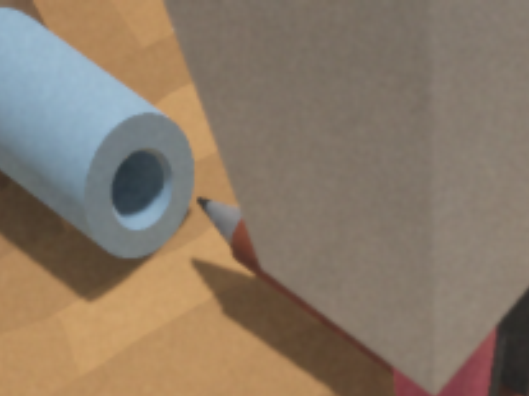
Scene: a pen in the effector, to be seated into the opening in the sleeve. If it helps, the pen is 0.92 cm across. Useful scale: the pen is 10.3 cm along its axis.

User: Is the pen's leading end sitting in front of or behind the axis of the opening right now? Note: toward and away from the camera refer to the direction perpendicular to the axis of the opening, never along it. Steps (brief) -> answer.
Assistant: Leading end at [198, 199], opening at [142, 190]
Gap along the axis ≈ 7.9 mm
Pushed straight in, it lands at [164, 174]
Its miss has a component of 12.0 px away from the viewer
Scale that way ≈ 4.54 px/mm
Offset = 12.0 / 4.54 = 2.6 mm
Final answer: behind
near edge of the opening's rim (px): [120, 174]
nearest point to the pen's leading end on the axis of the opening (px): [177, 215]
